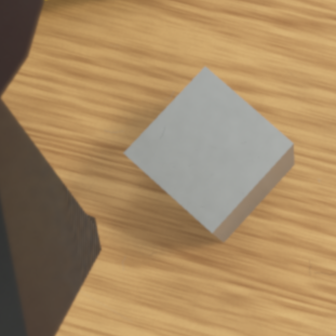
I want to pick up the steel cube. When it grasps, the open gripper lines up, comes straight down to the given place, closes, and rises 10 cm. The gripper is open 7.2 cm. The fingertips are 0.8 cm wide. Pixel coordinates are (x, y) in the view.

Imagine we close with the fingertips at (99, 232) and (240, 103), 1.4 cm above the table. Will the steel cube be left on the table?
No
